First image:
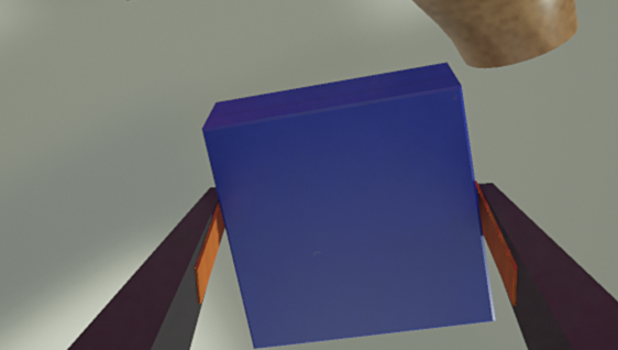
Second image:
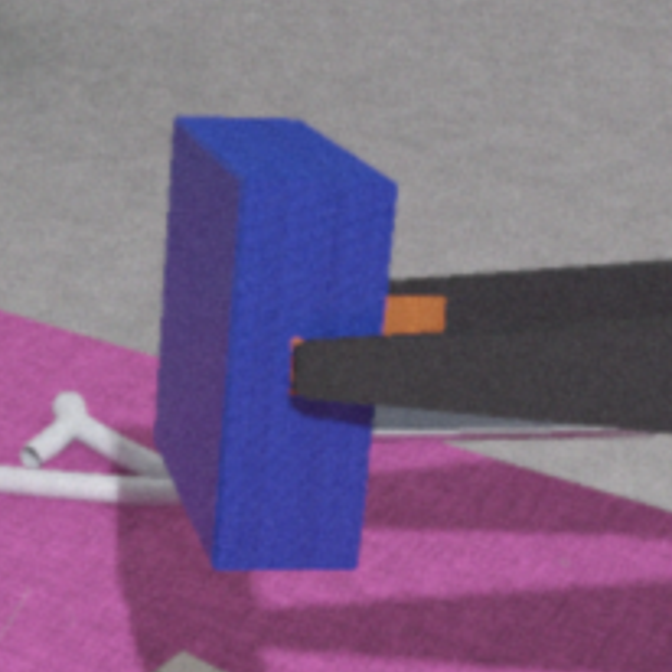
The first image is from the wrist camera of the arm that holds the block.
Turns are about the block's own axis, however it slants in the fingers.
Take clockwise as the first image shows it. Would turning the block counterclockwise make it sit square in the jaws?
no
